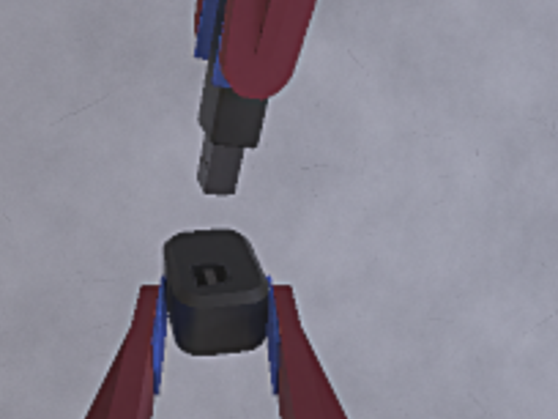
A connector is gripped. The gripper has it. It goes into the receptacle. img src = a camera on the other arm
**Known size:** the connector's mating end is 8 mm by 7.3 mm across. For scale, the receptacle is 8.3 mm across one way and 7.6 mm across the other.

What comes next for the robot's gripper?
Tilt the connector's back end 9.5 degrees left and 5.4 degrees toward the camera, pivoting on its leading end. Shift the connector 0.8 mm left and 4.1 mm toward the camera. Then guide it straight in.

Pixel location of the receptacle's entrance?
(210,274)

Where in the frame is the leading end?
(215,188)

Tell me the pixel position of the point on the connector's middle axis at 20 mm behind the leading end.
(233,97)

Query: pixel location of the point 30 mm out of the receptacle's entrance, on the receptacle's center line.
(212,153)

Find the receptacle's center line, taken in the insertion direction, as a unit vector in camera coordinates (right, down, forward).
[-0.02, 0.82, 0.57]

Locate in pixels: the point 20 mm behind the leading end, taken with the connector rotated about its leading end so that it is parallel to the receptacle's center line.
(217,99)

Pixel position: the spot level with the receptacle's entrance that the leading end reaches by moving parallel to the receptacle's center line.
(214,264)

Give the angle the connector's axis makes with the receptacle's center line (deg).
10.9 degrees
